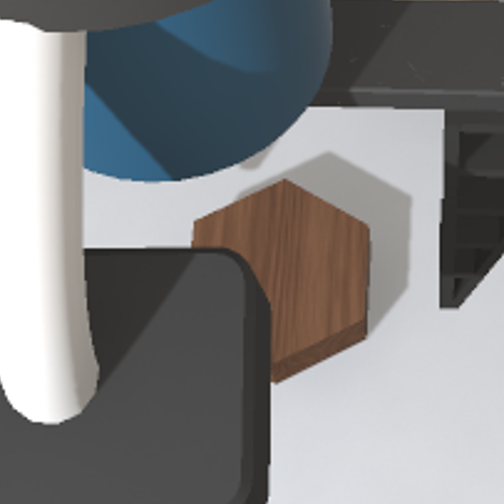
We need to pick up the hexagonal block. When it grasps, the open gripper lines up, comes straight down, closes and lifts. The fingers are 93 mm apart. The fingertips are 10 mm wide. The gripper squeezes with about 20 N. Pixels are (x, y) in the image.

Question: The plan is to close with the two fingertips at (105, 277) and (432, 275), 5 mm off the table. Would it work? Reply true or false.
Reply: true
